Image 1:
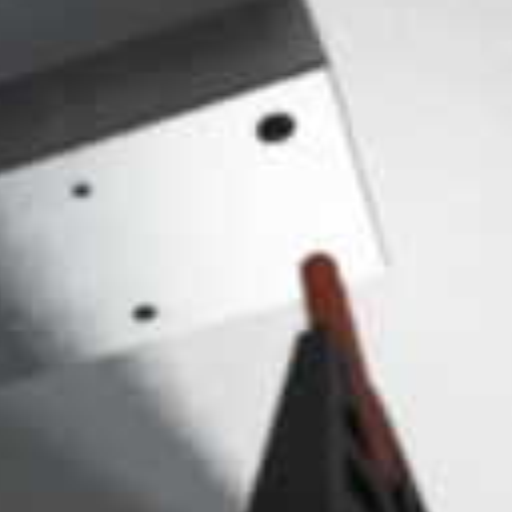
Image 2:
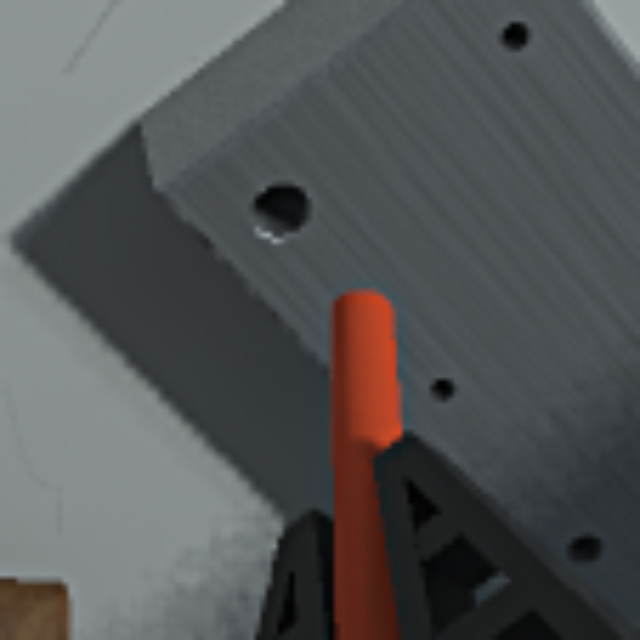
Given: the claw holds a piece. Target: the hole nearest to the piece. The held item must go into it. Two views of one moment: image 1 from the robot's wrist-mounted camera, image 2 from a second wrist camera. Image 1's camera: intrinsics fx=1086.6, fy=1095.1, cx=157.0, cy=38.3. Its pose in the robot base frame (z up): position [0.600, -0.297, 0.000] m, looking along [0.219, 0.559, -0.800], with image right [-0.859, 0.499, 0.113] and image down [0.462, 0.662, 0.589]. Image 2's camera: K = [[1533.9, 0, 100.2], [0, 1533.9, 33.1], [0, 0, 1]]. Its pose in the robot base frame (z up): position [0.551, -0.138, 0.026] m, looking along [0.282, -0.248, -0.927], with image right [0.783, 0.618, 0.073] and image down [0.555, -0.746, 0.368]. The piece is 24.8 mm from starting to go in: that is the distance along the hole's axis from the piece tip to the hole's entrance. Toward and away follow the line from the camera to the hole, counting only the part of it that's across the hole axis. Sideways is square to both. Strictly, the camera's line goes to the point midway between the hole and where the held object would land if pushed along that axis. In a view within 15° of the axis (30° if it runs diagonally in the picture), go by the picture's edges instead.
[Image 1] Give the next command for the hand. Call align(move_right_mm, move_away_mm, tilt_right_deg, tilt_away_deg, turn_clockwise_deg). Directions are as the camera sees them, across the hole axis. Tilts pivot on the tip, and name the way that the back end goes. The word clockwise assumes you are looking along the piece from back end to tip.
align(0.0, -4.1, 2, 15, 0)
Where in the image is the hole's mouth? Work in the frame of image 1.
(276, 128)
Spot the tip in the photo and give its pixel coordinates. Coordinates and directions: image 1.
(317, 265)
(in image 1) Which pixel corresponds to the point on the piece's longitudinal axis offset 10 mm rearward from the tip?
(327, 309)
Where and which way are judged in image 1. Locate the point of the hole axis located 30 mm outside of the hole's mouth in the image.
(320, 275)
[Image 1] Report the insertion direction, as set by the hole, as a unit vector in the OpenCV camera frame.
[-0.11, -0.59, 0.80]
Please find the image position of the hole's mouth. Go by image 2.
(281, 212)
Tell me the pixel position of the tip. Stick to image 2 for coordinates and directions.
(361, 308)
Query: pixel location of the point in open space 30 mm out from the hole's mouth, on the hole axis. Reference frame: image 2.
(338, 362)
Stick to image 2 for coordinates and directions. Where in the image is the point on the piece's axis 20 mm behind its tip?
(368, 467)
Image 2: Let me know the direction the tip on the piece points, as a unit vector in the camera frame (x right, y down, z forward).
[0.11, -0.54, 0.83]
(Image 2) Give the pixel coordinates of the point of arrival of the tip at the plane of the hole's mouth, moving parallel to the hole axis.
(310, 190)
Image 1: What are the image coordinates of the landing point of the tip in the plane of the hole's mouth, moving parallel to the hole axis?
(281, 146)
